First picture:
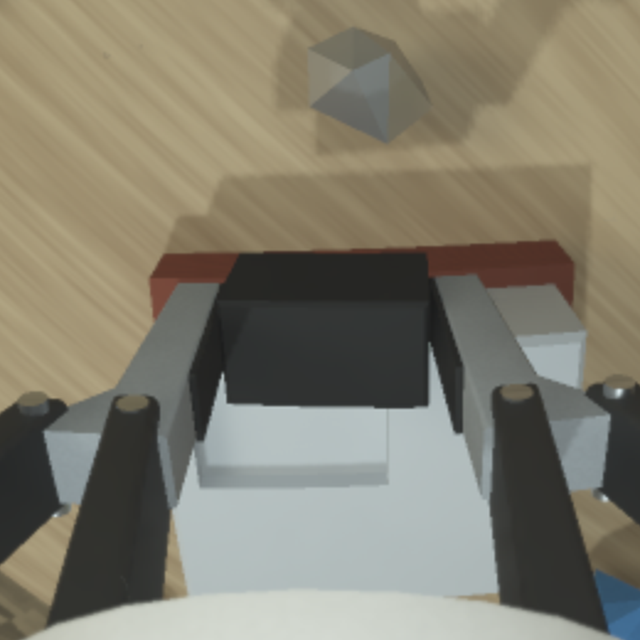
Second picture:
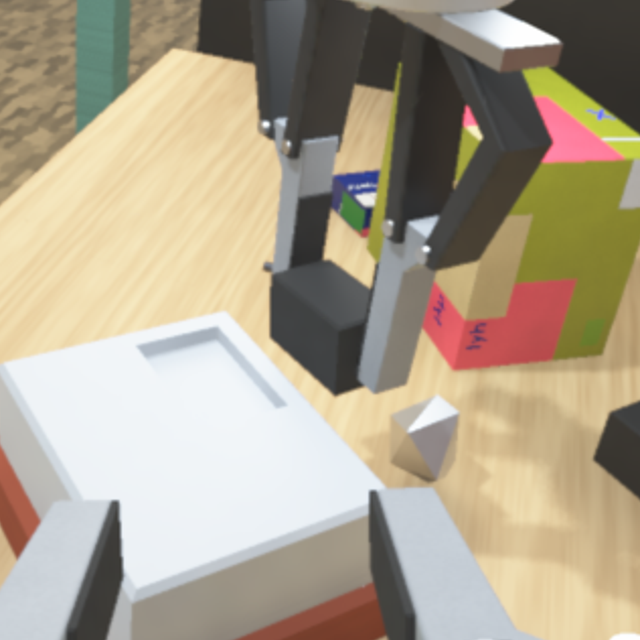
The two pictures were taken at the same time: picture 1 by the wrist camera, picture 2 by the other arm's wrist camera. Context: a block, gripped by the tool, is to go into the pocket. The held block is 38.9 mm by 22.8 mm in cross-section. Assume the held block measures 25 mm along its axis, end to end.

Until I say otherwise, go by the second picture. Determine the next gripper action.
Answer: Swing the block's back end 5.3° right and 2.8° towards the camera, pivoting on its leading end. Shift the block 37.2 mm left and 11.1 mm towards the camera. Then slide it straight in.
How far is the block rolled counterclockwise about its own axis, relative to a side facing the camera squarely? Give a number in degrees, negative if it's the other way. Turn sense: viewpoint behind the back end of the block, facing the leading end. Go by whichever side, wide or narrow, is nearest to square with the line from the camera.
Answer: 35.2
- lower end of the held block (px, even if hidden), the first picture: (335, 300)
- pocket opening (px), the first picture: (289, 437)
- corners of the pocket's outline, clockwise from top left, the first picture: (185, 383), (386, 379), (388, 485), (199, 488)
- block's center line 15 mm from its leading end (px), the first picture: (328, 333)
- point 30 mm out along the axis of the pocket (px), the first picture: (282, 515)
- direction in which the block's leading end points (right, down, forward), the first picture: [0.05, -0.23, 0.97]
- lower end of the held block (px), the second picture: (330, 358)
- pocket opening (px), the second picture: (209, 374)
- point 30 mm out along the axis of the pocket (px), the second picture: (217, 293)
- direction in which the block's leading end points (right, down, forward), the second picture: [-0.03, 0.87, 0.48]
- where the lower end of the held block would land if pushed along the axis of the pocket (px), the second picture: (328, 368)
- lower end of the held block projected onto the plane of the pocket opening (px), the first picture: (335, 293)
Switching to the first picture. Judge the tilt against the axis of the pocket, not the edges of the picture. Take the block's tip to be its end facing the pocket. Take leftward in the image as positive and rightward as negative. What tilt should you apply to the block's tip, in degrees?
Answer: 5.1°
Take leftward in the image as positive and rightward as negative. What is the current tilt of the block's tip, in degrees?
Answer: -5.1°
